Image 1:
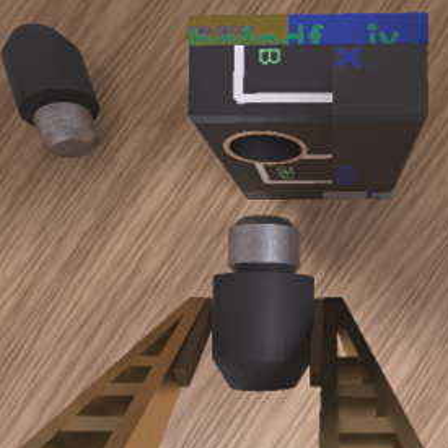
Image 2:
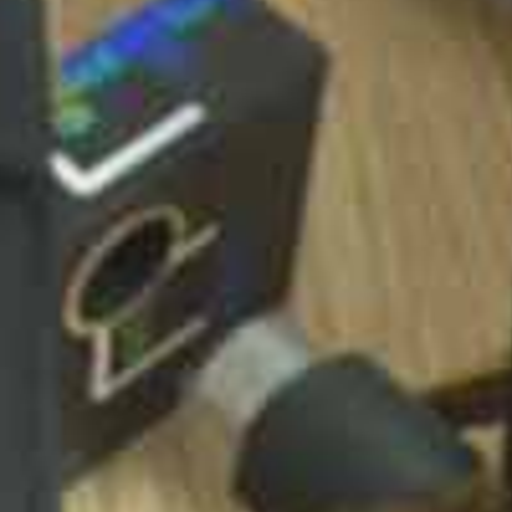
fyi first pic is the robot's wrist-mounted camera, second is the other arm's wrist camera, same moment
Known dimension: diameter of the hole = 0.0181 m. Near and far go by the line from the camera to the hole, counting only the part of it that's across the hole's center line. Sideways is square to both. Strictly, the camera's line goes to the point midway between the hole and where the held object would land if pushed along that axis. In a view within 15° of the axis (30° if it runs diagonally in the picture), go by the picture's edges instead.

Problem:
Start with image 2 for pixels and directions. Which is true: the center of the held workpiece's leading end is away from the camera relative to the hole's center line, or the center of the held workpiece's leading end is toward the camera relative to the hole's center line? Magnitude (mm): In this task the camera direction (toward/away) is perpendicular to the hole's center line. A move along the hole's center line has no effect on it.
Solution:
0.0 mm

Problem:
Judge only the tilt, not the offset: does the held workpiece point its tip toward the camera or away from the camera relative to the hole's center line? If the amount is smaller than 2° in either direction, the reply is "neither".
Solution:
neither

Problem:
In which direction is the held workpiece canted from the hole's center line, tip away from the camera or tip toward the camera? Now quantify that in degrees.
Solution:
0.0°
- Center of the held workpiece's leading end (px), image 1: [264, 221]
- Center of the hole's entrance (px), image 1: [265, 149]
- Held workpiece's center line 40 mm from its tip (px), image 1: [263, 384]
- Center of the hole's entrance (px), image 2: [125, 271]
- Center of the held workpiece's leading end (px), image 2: [221, 357]
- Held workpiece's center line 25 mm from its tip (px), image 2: [365, 486]
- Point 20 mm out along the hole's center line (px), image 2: [233, 366]
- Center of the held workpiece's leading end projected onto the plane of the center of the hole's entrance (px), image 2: [125, 271]
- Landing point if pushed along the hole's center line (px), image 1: [265, 149]
